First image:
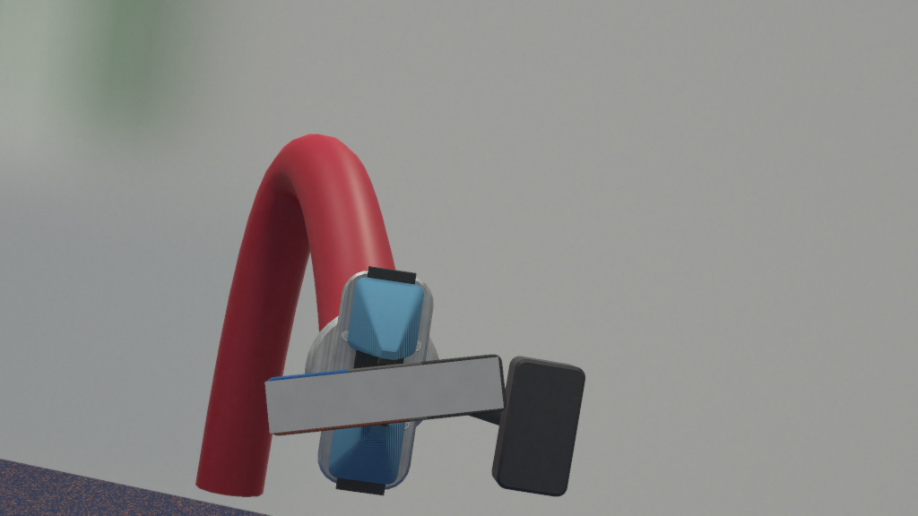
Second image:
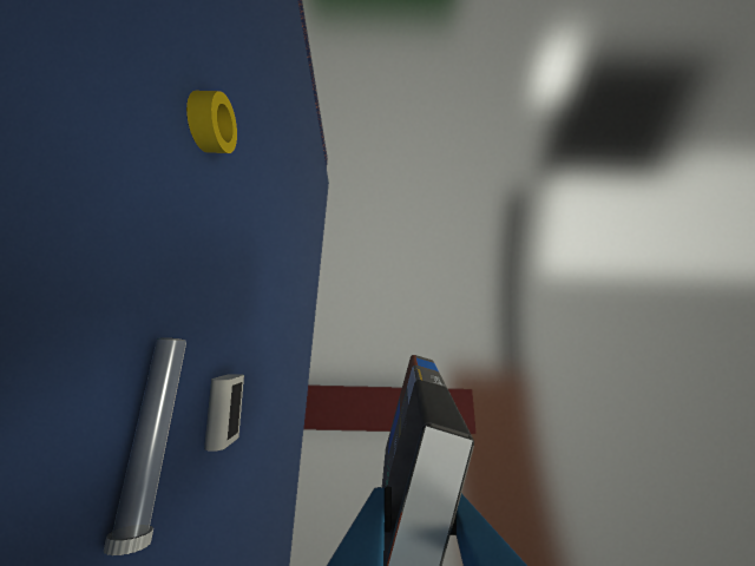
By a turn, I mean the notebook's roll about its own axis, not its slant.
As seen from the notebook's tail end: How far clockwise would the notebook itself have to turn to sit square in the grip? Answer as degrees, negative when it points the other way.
-14

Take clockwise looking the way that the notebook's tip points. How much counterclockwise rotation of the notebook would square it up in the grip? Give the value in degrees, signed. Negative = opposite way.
14

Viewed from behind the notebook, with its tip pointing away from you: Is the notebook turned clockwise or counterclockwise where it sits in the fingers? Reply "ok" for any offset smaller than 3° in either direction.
clockwise

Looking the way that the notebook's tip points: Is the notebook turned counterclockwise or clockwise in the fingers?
clockwise
